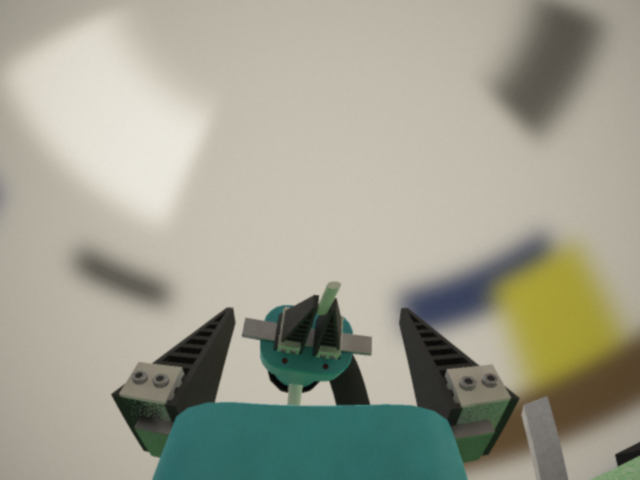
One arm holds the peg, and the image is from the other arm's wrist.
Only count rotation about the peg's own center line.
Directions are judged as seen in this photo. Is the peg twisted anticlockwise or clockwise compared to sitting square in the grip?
anticlockwise
